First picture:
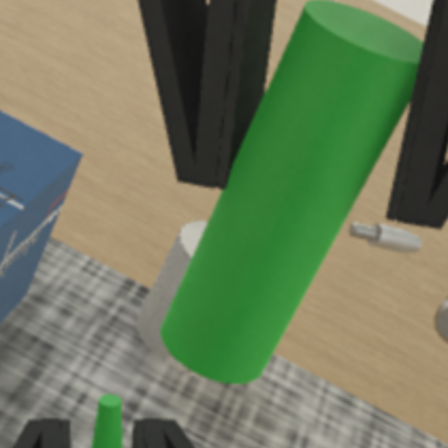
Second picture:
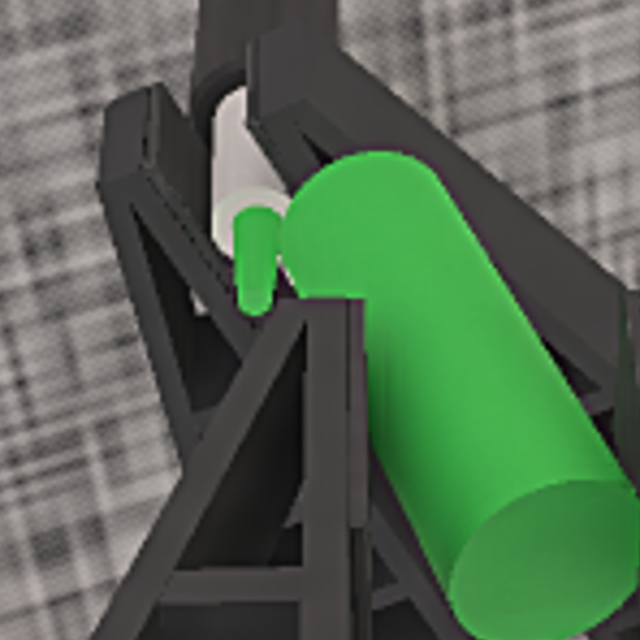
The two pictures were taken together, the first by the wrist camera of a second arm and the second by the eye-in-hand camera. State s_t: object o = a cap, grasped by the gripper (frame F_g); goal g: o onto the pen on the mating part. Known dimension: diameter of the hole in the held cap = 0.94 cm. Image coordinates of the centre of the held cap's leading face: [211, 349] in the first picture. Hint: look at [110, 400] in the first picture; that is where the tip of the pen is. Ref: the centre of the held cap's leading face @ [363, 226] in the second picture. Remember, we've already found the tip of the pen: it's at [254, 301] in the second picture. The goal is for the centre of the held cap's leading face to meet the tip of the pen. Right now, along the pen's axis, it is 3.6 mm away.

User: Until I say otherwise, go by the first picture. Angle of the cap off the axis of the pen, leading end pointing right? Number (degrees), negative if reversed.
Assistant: -16
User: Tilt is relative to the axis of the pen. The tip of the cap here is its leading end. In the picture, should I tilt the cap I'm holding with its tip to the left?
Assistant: No
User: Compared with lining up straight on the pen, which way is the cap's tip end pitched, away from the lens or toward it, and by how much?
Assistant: Away from the lens, 3°
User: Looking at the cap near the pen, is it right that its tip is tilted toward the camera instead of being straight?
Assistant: No
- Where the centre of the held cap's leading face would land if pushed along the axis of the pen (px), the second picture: [362, 196]
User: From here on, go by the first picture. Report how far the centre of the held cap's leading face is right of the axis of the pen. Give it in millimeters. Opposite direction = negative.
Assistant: 10
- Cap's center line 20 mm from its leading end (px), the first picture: [292, 184]
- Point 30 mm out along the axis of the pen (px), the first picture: [127, 114]
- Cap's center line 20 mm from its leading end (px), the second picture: [462, 402]
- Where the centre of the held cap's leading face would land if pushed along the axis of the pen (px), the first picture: [207, 377]
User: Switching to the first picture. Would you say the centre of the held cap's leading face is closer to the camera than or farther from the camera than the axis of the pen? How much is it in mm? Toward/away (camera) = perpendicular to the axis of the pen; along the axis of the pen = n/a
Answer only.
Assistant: 6 mm farther
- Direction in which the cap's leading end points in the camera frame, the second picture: [-0.31, -0.56, 0.77]
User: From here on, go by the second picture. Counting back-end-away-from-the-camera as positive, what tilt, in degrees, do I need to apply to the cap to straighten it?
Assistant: 3 degrees
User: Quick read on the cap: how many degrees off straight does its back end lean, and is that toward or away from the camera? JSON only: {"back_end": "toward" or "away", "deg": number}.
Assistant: {"back_end": "toward", "deg": 3}
